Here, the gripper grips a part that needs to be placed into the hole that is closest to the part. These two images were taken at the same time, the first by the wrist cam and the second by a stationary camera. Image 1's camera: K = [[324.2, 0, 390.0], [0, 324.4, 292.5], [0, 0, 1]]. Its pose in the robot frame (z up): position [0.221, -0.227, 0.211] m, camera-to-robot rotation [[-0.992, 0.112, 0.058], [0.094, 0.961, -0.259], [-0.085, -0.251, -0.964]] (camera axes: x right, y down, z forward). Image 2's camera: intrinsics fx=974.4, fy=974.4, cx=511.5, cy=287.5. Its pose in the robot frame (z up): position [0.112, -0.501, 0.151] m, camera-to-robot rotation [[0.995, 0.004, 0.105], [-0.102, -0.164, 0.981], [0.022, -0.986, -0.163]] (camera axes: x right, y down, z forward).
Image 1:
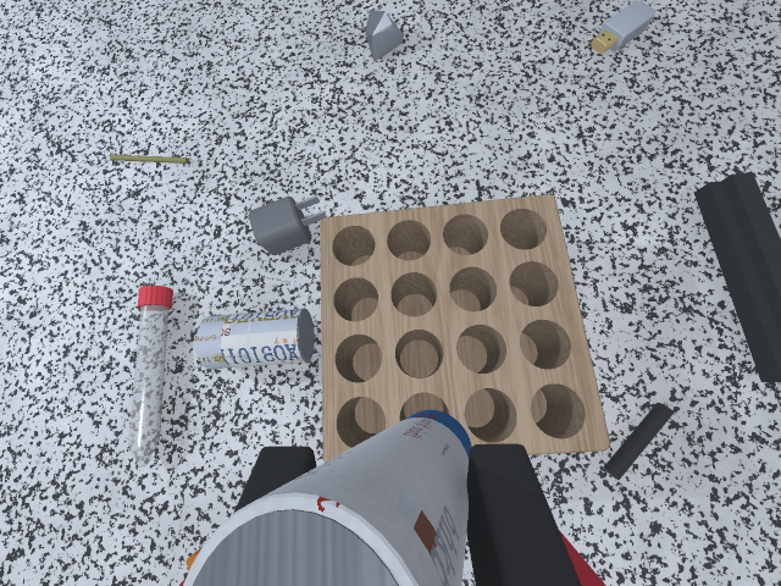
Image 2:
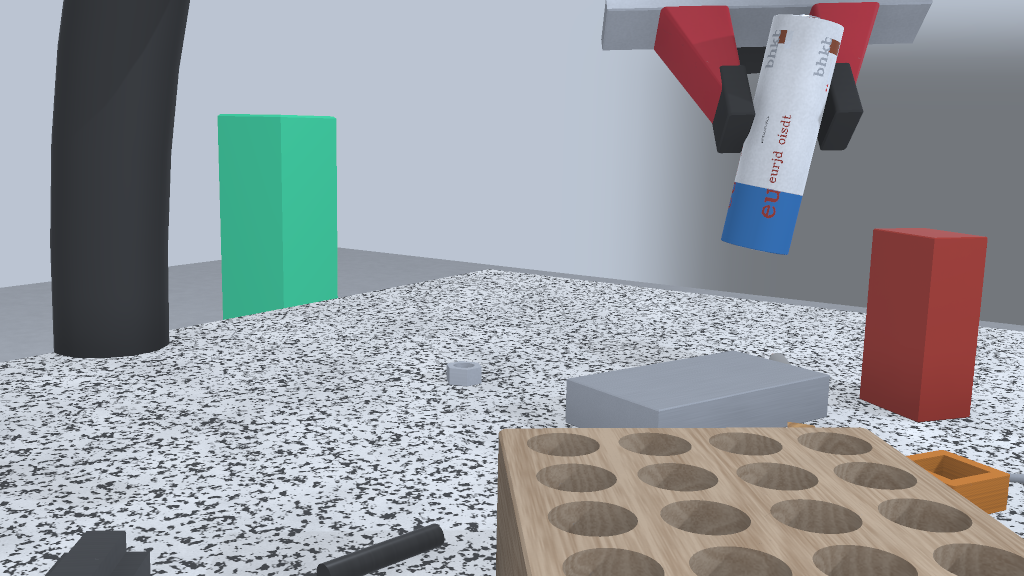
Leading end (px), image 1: (432, 450)
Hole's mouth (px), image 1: (424, 418)
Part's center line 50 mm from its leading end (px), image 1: (378, 535)
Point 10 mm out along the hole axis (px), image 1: (425, 421)
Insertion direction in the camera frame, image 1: [0.09, 0.25, 0.96]
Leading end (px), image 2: (753, 247)
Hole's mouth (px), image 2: (745, 443)
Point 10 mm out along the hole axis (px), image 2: (747, 413)
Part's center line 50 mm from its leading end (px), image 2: (792, 87)
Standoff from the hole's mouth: 63.5 mm
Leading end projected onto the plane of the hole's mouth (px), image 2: (741, 442)
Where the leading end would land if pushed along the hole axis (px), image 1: (427, 420)
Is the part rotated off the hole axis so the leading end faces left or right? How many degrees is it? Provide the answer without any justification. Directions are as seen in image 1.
Right, 10°
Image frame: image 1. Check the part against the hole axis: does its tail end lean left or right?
Left
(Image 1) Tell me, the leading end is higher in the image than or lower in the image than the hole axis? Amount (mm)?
Lower, 0.7 mm
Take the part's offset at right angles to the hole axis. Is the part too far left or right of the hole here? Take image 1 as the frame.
right
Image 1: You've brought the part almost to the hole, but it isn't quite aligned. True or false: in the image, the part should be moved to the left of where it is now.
True
